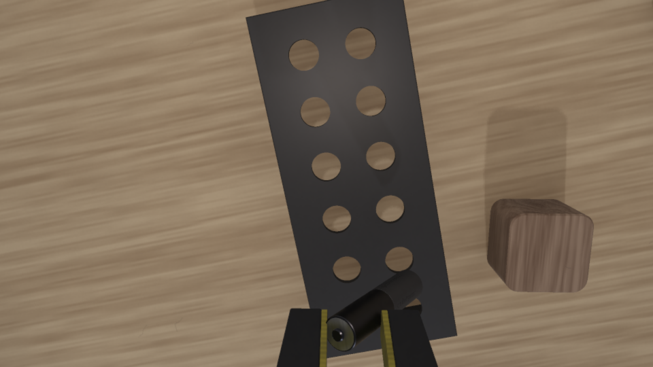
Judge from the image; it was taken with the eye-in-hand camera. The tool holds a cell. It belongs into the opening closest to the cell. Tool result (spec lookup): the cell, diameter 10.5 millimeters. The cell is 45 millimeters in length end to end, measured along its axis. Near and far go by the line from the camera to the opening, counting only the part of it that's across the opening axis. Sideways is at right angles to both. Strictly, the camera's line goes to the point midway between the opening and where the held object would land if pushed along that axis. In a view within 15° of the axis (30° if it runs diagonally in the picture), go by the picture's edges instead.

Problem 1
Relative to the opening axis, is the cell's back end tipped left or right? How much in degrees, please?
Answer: 31.4 deg left
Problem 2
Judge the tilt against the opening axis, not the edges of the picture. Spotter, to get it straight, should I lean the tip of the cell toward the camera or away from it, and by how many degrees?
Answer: Toward the camera, 13.9°
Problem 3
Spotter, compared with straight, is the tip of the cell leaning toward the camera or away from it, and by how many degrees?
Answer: Away from the camera, 13.9°
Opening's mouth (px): x=399, y=260
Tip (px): x=409, y=284
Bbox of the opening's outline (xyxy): [385, 246, 413, 273]
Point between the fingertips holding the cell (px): x=354, y=321
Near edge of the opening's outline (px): x=394, y=247
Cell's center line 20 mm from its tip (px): x=381, y=304
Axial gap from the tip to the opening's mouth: 23.6 mm
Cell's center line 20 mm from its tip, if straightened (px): x=418, y=309
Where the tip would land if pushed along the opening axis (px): x=400, y=260
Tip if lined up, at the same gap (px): x=408, y=284
